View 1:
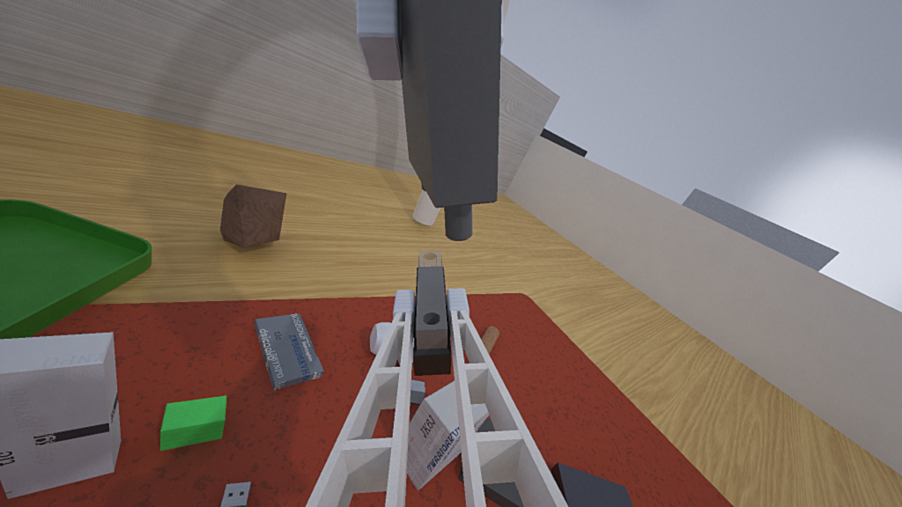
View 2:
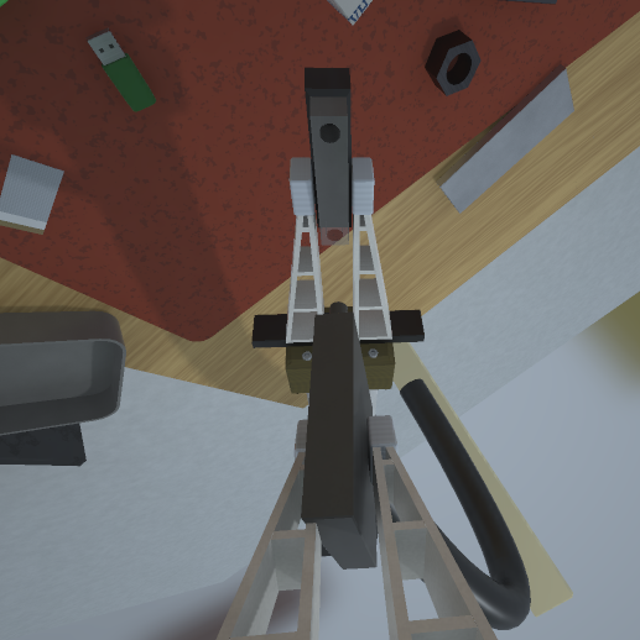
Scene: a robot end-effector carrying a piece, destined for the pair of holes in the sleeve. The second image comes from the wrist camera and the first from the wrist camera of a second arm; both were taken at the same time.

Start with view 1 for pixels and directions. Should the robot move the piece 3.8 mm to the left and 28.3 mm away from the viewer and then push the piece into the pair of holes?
Not yet. Swing the piece's tail end 3° to the right and 7° toward the viewer, pivoting on its leading end. Twist it 8° clockwise, as seen from its tail end. Then make that move, and guide it straight in.
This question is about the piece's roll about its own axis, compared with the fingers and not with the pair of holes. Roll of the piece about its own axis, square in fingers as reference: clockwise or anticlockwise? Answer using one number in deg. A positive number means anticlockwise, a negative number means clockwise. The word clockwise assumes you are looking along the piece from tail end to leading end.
7
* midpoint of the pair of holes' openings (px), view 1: (430,283)
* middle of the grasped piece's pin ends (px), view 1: (441,208)
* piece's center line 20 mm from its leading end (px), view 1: (437,127)
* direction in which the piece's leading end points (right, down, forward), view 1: [0.04, 0.90, 0.42]
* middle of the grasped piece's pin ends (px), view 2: (348,347)
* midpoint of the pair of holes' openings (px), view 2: (332,190)
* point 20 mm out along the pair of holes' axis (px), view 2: (334,233)
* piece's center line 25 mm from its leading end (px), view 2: (347,409)
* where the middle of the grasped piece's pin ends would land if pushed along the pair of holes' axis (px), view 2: (343,248)
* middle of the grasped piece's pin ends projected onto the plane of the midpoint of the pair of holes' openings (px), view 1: (441,332)
